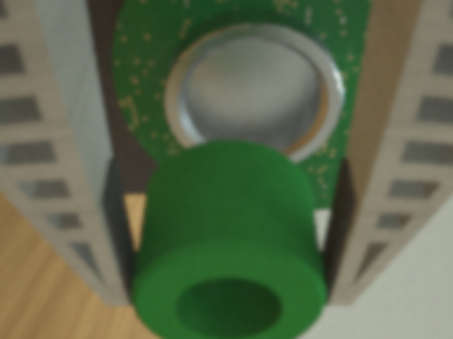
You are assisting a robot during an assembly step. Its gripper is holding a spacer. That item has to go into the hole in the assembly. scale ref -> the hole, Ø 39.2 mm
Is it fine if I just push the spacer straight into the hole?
Not yet. Swing the spacer's tail end 3 deg nearer to the camera, pivoting on its leading end. Move the spacer 8.2 mm to the right and 1.5 mm nearer to the camera. Then push it straight in.
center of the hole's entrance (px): (254, 105)
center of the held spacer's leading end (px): (228, 205)
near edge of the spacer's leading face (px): (221, 139)
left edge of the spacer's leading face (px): (146, 210)
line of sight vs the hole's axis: 31 deg
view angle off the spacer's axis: 44 deg
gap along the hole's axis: 41.1 mm
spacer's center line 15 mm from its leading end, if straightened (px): (230, 252)
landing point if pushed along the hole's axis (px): (225, 111)
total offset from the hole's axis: 8.4 mm
